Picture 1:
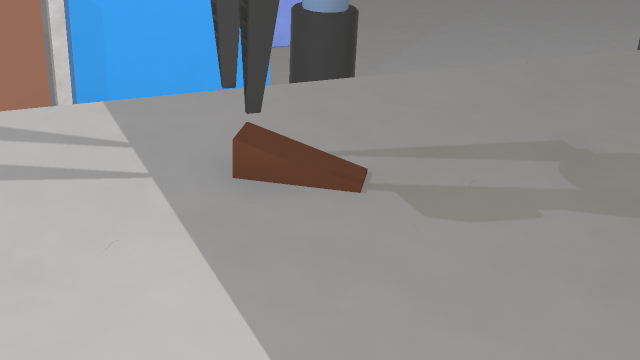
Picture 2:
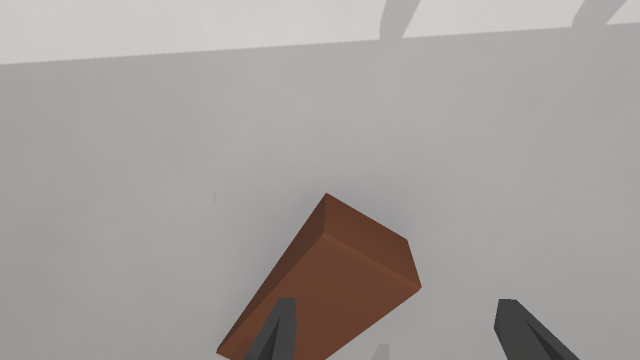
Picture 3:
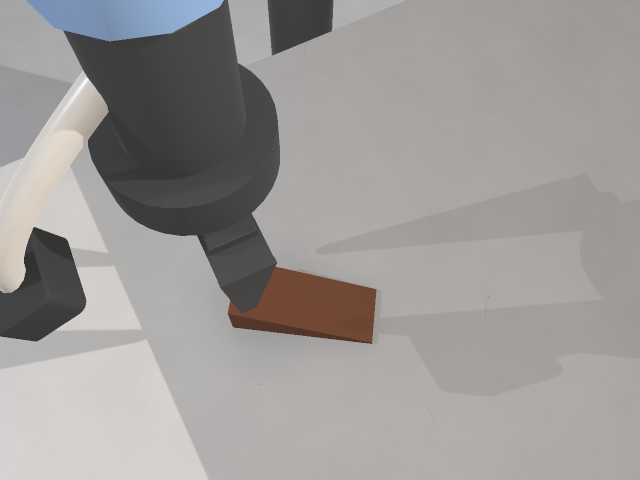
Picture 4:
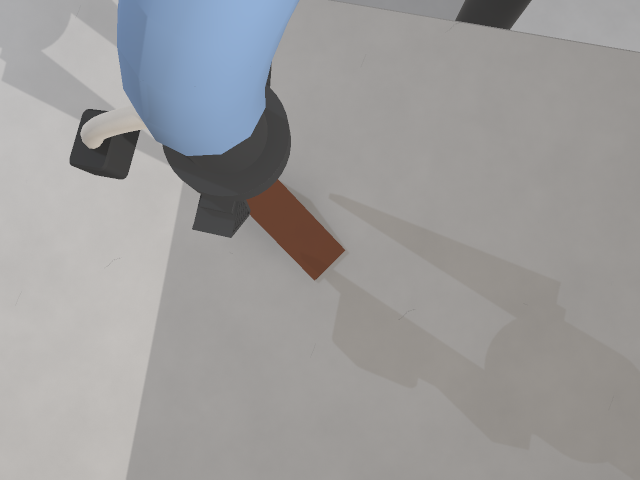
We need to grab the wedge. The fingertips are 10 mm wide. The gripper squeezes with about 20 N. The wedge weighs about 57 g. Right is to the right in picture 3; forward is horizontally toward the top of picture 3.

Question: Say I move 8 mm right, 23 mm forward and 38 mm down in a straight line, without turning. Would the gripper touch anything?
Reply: Yes.
